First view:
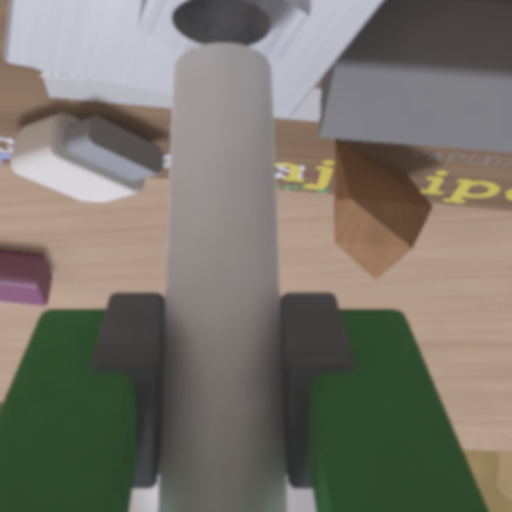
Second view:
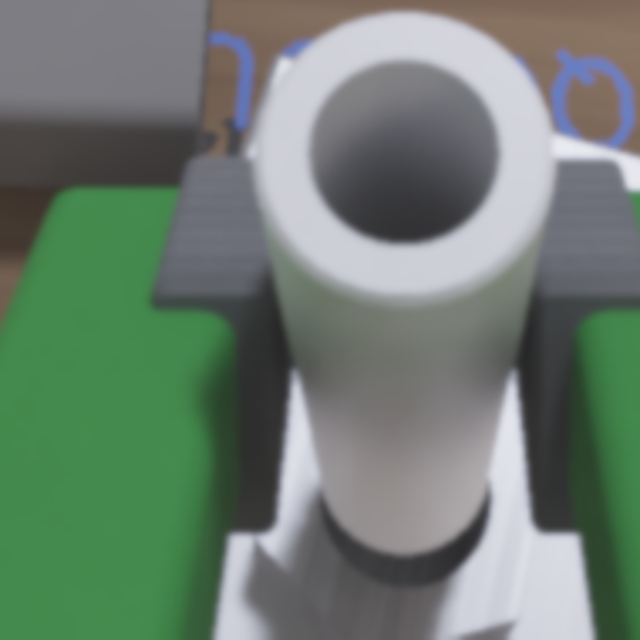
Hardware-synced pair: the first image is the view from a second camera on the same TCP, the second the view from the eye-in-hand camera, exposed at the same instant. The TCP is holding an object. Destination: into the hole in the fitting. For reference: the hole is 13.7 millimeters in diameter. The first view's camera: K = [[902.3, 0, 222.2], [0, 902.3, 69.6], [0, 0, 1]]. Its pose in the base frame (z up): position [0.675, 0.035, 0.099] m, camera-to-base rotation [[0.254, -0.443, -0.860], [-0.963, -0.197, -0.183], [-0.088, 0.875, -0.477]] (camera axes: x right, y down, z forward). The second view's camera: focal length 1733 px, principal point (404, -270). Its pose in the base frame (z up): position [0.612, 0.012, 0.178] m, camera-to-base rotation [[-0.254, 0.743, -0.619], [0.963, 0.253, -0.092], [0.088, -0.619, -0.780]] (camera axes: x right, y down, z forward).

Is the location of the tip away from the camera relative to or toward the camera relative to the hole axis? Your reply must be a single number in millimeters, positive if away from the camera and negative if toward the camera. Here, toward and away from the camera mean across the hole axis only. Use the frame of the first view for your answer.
0.6
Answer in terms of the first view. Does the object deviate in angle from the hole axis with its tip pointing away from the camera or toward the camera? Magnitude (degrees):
Away, 5°
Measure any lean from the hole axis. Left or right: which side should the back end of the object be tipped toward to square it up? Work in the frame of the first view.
Left
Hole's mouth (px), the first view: (221, 23)
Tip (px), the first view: (222, 71)
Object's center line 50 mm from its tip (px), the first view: (222, 480)
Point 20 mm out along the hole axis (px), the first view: (207, 159)
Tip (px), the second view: (404, 458)
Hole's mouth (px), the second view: (406, 493)
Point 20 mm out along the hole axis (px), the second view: (432, 414)
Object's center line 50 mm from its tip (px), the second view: (404, 264)
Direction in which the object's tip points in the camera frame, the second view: [0.00, 0.55, 0.84]
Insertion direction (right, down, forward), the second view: [-0.09, 0.62, 0.78]
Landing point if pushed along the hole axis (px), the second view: (396, 485)
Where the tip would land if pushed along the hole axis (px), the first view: (227, 25)
